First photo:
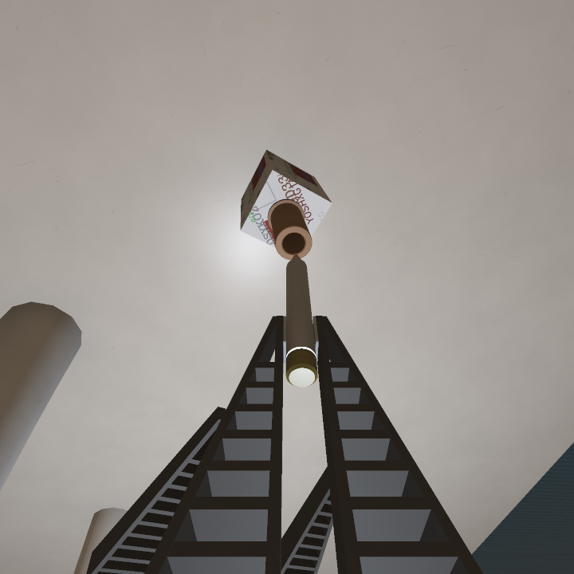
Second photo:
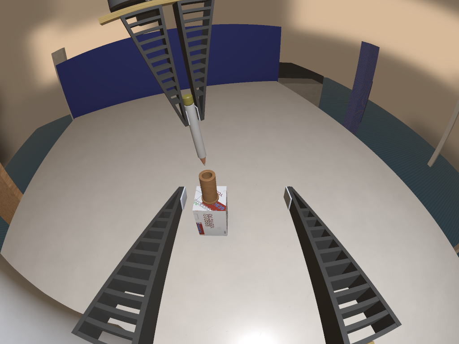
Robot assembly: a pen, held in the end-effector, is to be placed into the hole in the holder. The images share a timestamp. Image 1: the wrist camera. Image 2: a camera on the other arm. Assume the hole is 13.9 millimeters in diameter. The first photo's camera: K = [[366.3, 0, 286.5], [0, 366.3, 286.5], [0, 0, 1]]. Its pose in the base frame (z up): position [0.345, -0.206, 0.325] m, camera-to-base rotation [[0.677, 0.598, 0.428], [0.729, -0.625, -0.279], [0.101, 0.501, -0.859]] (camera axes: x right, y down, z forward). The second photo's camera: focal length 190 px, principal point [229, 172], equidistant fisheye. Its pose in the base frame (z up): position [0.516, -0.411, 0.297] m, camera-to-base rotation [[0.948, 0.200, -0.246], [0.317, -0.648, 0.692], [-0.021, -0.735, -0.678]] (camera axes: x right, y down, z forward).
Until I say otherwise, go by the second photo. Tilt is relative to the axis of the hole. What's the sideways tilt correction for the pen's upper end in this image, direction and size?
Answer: Right, 5.4°
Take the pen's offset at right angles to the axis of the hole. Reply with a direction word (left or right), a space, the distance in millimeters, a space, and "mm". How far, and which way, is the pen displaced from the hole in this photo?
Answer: left 1.0 mm
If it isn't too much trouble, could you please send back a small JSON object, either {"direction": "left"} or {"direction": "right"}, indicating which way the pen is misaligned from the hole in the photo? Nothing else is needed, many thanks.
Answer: {"direction": "left"}
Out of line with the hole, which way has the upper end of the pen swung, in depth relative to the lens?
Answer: Toward the lens
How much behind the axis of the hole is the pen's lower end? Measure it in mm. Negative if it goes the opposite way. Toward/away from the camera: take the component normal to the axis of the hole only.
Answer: 0.7
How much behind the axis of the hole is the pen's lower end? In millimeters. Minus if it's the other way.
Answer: 0.7
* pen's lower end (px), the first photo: [295, 254]
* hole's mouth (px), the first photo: [293, 243]
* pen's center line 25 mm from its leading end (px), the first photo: [297, 275]
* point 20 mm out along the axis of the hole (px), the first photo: [298, 258]
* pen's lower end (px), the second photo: [204, 165]
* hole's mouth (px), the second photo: [206, 175]
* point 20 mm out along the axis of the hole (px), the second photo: [205, 163]
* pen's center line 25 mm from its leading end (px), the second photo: [200, 150]
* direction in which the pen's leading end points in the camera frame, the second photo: [0.11, 0.69, 0.71]
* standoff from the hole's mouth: 16.5 mm
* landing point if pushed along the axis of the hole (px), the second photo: [206, 174]
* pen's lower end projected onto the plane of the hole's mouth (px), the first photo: [292, 242]
